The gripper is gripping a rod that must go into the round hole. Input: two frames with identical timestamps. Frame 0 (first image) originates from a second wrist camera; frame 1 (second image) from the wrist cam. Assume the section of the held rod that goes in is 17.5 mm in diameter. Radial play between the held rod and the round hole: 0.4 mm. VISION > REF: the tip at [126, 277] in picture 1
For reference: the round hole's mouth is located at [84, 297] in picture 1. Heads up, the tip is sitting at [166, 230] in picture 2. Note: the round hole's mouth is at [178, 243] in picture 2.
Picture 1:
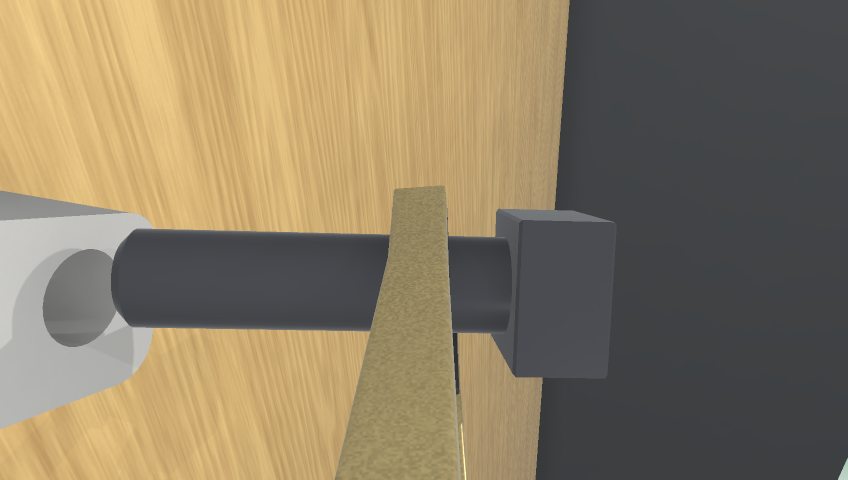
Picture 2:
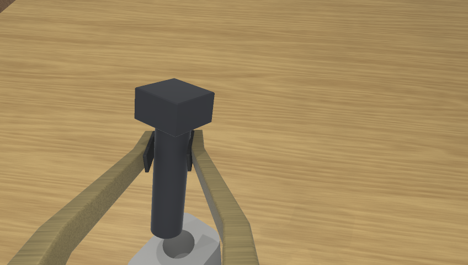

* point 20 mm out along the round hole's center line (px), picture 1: [174, 317]
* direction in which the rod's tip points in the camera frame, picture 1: [-1.00, -0.02, -0.05]
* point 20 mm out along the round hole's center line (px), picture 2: [174, 225]
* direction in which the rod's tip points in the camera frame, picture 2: [-0.13, 0.90, 0.42]
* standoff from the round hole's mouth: 11 mm
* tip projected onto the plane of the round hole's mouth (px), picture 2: [168, 240]
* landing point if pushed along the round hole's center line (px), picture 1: [78, 267]
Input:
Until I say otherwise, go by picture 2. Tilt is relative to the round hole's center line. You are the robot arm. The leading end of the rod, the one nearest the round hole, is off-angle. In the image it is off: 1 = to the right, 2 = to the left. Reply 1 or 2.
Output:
2
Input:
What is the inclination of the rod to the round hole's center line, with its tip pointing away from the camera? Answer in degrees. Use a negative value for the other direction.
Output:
-17
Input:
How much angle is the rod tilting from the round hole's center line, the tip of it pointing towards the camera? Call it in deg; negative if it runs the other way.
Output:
17
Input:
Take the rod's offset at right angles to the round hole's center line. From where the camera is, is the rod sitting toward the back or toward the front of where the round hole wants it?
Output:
back
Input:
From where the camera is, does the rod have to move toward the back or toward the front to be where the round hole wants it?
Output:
front
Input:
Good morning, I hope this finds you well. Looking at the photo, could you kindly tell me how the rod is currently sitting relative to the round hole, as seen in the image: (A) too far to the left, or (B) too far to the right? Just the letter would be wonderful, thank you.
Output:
A
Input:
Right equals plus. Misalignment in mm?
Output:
-5 mm
